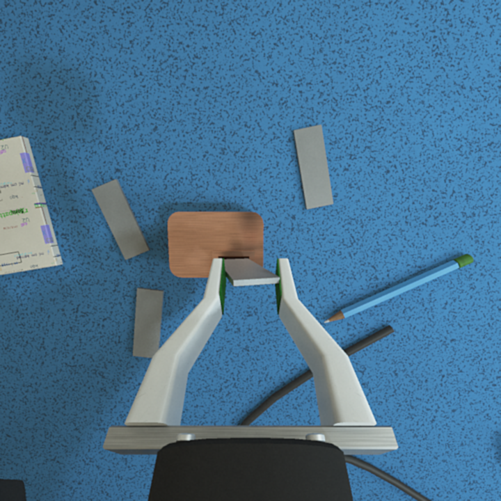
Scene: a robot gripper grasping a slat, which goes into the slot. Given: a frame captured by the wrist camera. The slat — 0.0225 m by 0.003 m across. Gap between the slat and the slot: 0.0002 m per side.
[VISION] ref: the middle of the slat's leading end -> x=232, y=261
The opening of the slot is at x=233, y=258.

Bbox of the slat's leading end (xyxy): [216, 258, 248, 263]
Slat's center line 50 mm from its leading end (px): x=249, y=275
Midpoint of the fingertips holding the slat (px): x=250, y=269
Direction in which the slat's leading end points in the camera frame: [-0.25, -0.11, 0.96]
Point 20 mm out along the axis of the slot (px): x=231, y=264
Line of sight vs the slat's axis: 13°
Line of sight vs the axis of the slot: 11°

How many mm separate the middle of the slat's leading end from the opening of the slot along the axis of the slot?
Can't tell exactly from nearly end-on: about 0 to 20 mm. A side view would help.
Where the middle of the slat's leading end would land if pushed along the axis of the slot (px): x=233, y=258

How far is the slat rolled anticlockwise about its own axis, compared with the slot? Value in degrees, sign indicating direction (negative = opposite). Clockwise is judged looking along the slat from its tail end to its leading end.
0

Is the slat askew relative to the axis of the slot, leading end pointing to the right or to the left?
Left

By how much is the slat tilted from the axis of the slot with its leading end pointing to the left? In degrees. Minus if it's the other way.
14

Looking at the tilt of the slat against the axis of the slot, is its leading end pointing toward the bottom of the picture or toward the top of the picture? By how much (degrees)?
Down, 1°
